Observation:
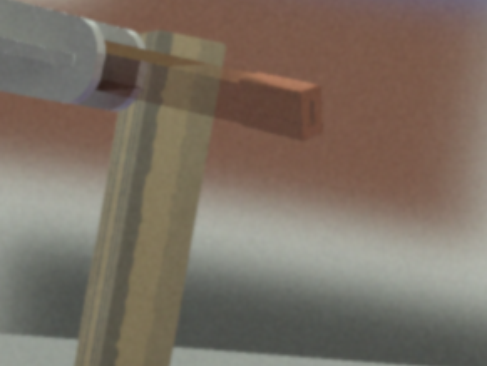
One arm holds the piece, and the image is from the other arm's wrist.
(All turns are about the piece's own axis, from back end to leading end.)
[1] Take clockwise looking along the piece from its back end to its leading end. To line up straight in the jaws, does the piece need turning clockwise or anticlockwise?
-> Anticlockwise

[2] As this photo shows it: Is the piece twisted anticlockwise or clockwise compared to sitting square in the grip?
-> Anticlockwise
